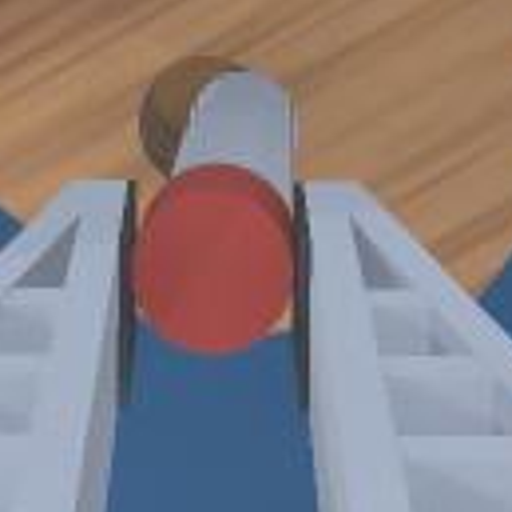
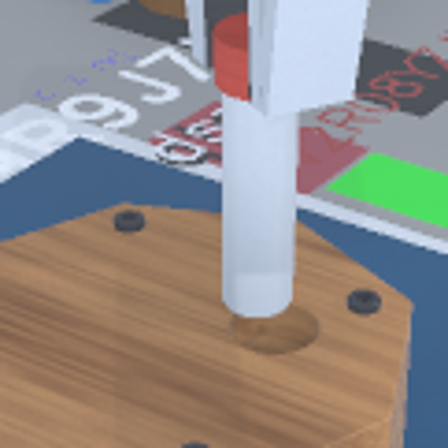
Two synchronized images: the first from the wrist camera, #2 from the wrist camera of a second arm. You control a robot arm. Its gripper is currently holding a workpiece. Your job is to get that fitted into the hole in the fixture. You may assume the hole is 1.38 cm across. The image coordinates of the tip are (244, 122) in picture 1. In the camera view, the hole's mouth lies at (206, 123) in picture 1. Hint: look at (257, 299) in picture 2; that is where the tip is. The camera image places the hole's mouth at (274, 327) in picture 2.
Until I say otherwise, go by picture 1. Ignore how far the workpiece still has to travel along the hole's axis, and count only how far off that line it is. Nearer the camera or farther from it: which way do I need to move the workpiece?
Farther from it.
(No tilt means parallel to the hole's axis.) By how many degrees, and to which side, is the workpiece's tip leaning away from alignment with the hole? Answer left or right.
2.1 degrees, right
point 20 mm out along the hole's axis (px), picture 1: (197, 183)
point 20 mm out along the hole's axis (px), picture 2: (275, 209)
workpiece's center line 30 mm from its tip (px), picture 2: (260, 119)
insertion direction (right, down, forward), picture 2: [-0.03, 0.85, 0.53]
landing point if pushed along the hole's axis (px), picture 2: (257, 316)
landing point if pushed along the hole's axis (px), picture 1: (244, 114)
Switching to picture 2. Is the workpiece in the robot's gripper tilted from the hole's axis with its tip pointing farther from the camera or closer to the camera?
farther
